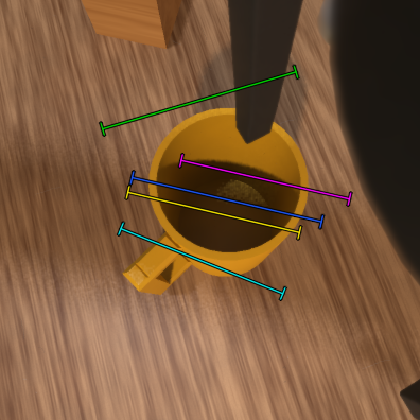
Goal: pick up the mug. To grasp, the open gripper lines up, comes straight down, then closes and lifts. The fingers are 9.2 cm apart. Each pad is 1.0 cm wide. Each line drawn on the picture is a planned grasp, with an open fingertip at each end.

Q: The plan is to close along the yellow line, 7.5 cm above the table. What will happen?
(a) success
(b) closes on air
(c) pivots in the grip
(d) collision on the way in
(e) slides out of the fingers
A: a
